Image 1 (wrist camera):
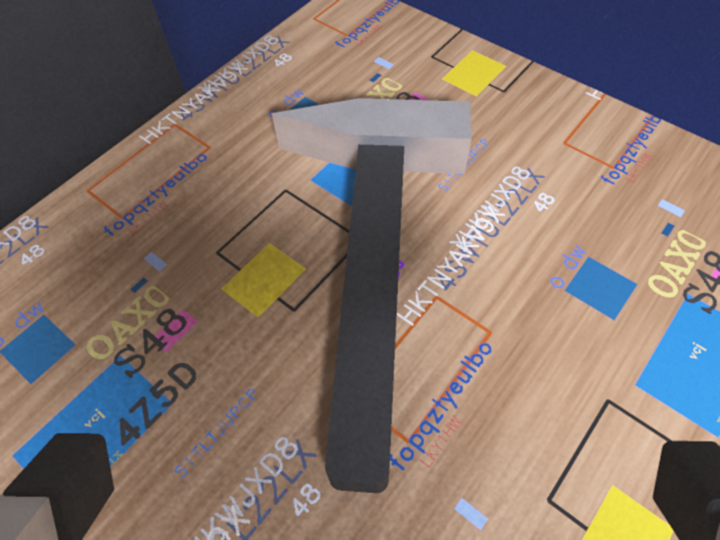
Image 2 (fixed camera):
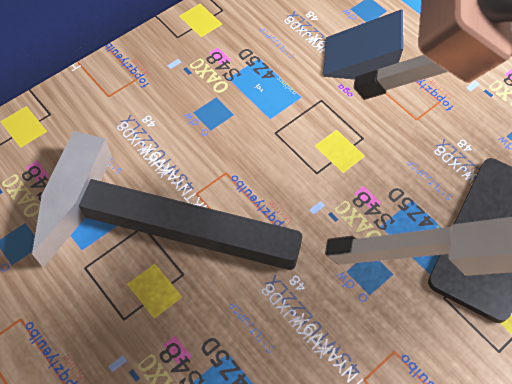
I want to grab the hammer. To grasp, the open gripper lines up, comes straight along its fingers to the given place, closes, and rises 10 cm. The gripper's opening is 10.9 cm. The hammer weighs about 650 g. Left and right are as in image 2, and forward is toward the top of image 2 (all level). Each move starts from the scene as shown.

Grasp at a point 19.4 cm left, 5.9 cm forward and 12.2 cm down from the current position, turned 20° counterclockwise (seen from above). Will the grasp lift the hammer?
No

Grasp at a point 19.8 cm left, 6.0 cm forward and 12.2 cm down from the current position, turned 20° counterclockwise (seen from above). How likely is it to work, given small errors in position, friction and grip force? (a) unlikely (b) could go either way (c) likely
b
